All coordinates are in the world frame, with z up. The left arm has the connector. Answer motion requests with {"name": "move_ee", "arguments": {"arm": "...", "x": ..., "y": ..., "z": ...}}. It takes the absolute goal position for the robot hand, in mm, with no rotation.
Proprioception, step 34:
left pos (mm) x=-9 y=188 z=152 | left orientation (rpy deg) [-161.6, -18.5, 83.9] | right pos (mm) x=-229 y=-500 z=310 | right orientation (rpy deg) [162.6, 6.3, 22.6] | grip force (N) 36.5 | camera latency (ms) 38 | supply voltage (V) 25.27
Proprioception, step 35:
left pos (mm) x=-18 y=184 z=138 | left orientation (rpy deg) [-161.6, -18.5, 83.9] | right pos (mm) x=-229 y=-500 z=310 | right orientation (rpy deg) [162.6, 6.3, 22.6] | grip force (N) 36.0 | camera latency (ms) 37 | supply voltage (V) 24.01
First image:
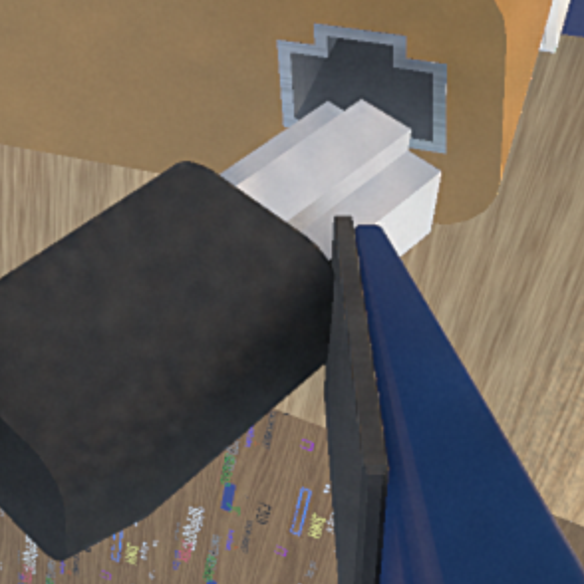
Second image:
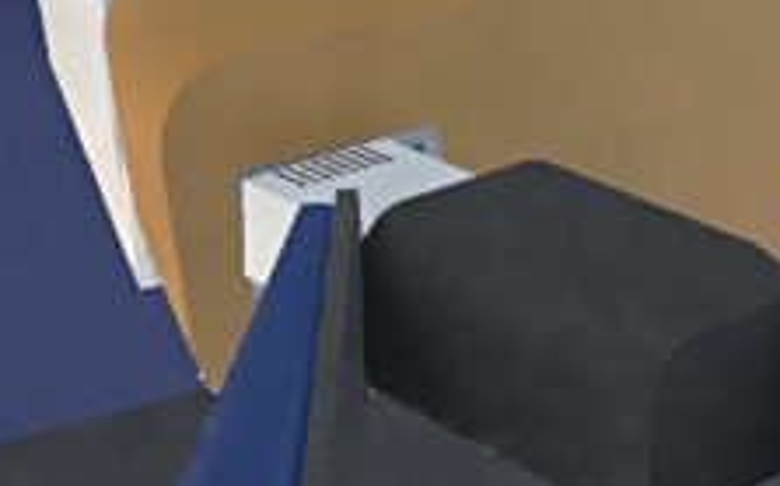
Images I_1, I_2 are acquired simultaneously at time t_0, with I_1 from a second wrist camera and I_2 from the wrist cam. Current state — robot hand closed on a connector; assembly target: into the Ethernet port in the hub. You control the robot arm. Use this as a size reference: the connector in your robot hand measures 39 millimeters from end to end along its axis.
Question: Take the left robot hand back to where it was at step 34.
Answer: {"name": "move_ee", "arguments": {"arm": "left", "x": -9, "y": 188, "z": 152}}
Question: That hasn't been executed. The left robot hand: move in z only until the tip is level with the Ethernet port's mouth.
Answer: {"name": "move_ee", "arguments": {"arm": "left", "x": -18, "y": 184, "z": 133}}
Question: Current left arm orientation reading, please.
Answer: [-161.6, -18.5, 83.9]
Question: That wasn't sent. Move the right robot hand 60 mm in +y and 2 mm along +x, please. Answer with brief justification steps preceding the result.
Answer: Now at x=-229 y=-500 z=310
Move by x=2 y=60 z=0
x: -229 + 2 = -227
y: -500 + 60 = -440
z: 310 + 0 = 310
Answer: {"name": "move_ee", "arguments": {"arm": "right", "x": -227, "y": -440, "z": 310}}
